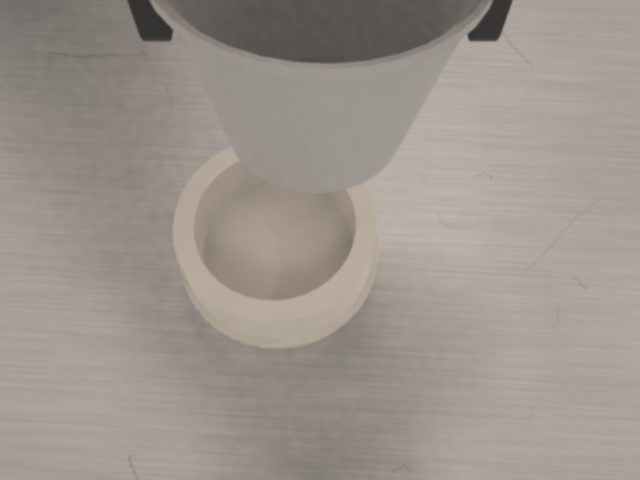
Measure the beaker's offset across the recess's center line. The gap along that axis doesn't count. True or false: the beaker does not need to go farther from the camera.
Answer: True

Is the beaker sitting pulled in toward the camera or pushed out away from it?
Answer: Pushed out away from the camera, 1 mm.

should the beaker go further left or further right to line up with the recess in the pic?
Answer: further left

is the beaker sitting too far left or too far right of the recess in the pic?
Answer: too far right

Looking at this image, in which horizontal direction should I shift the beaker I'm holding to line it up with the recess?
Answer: To the left.

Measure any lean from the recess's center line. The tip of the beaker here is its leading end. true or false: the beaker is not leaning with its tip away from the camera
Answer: true

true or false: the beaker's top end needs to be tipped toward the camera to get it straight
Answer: true

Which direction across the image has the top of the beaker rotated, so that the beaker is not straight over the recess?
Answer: Right

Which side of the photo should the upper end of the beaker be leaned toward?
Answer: The left.

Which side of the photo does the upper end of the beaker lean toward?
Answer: The right.
